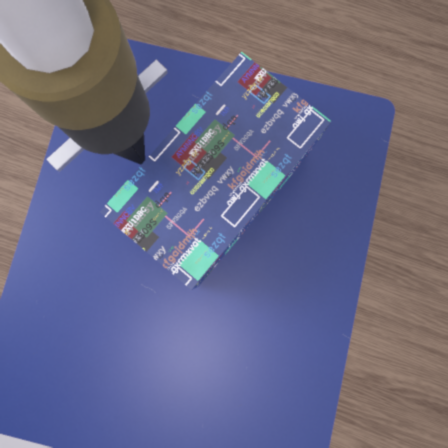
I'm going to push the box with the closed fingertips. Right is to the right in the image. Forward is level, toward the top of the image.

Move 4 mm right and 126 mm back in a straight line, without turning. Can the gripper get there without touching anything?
No.
